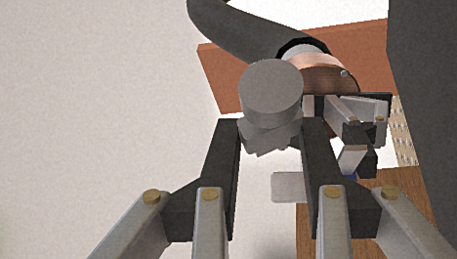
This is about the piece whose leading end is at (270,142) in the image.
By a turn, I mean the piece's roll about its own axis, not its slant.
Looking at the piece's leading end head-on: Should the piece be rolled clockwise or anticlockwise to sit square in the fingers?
anticlockwise
